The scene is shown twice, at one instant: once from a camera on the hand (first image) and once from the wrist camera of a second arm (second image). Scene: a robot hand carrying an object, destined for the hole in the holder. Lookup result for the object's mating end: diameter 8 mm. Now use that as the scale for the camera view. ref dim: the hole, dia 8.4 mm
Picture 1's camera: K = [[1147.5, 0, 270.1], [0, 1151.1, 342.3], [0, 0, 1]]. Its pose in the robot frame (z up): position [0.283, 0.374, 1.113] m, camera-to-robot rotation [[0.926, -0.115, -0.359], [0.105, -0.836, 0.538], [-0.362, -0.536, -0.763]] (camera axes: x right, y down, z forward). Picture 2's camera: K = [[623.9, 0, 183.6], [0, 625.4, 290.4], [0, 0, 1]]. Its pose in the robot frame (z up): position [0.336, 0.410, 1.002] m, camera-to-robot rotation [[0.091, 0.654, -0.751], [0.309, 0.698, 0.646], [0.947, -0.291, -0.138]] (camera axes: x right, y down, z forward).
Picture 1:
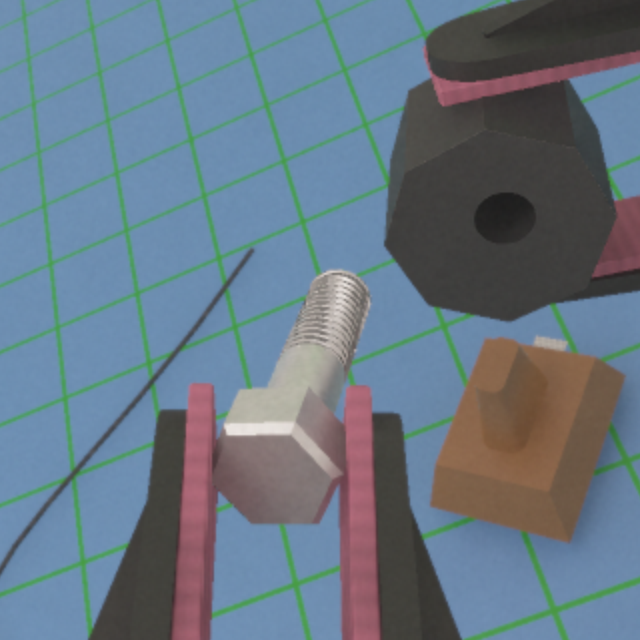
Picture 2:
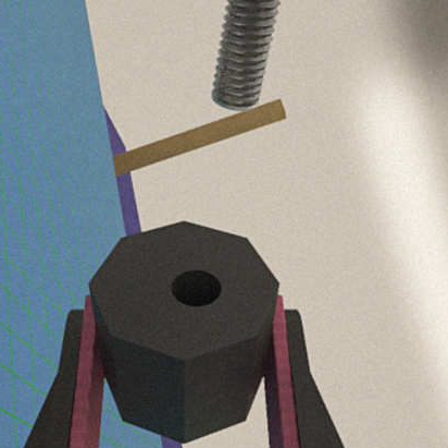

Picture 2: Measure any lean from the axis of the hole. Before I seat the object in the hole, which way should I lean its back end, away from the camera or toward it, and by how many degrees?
Toward the camera, by 6 degrees.
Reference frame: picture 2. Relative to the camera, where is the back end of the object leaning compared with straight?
Away from the camera
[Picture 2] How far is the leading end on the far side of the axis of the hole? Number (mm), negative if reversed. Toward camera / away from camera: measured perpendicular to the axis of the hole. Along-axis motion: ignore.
+20.6
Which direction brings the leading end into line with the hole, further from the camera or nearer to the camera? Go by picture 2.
Nearer
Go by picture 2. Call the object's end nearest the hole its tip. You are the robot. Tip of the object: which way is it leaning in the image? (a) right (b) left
b
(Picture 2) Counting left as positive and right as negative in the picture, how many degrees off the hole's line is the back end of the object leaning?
-7°
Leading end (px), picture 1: (340, 296)
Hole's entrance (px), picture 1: (504, 218)
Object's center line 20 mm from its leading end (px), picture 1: (305, 387)
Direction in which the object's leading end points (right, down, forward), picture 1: [0.24, -0.53, 0.82]
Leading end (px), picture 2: (234, 100)
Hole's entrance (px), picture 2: (196, 287)
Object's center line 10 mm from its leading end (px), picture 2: (246, 38)
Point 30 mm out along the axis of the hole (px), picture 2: (199, 128)
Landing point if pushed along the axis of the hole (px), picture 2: (227, 209)
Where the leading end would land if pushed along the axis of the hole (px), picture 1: (351, 200)
